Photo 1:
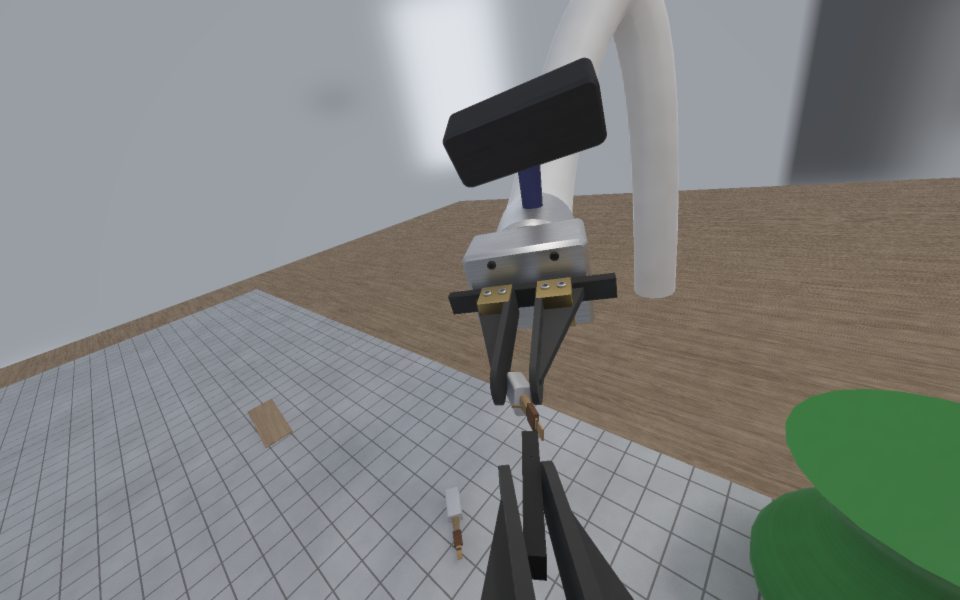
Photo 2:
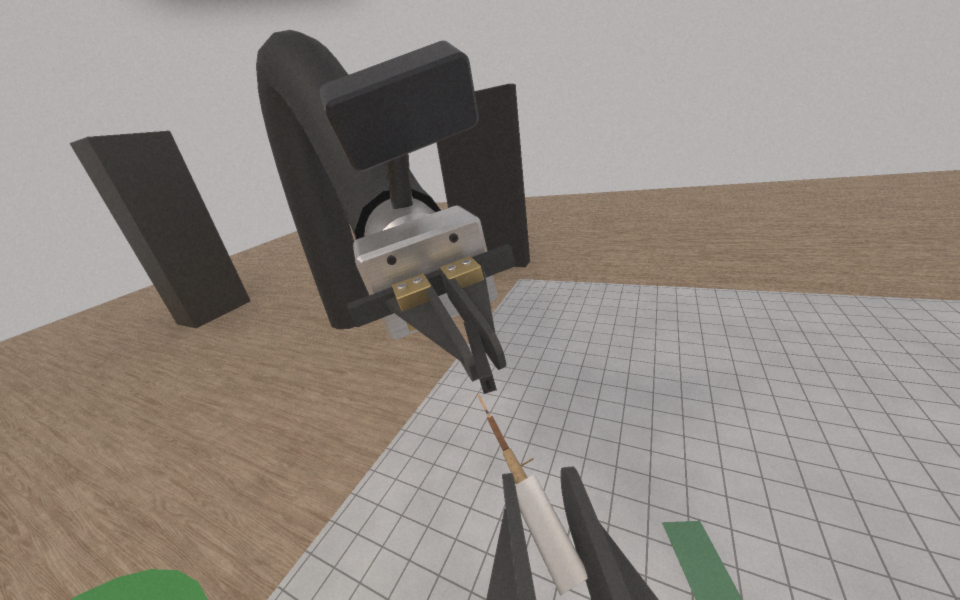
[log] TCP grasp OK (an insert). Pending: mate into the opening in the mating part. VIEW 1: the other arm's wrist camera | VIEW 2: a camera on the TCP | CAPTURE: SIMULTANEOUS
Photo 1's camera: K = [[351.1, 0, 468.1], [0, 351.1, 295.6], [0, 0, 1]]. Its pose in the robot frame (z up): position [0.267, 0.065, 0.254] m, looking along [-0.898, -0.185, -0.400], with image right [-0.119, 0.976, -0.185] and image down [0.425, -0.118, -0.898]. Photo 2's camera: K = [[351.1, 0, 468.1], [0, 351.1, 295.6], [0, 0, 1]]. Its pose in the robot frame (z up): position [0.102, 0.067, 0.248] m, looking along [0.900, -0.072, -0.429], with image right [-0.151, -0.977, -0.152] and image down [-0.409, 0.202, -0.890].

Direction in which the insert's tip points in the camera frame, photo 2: [-0.40, -0.64, 0.66]
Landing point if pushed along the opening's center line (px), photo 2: [477, 390]
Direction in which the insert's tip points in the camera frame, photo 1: [0.03, 0.05, -1.00]
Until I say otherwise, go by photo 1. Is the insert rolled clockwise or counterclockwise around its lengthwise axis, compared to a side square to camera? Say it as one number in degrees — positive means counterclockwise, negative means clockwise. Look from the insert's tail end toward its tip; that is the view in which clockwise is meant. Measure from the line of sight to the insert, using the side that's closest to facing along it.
29
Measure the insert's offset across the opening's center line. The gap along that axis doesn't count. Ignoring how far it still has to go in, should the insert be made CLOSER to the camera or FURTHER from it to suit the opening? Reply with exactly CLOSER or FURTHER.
CLOSER
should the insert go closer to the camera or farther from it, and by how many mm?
closer to the camera, 1 mm
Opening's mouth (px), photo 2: [488, 384]
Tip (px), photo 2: [479, 396]
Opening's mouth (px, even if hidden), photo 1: [529, 440]
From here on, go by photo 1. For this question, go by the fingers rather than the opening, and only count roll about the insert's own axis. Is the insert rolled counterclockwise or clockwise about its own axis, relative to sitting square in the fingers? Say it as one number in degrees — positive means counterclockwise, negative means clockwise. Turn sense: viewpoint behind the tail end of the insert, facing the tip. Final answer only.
8
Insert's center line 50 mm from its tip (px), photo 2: [573, 583]
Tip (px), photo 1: [542, 435]
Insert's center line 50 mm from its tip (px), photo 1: [514, 384]
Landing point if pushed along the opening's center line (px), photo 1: [543, 442]
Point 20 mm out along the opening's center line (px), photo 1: [528, 396]
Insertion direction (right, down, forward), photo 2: [-0.16, -0.46, 0.87]
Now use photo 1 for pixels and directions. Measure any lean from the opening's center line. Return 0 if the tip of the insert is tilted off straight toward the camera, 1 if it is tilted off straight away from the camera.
0
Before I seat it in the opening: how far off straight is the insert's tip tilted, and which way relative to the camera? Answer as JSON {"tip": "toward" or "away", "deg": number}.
{"tip": "toward", "deg": 18}
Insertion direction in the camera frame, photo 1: [-0.13, 0.37, -0.92]
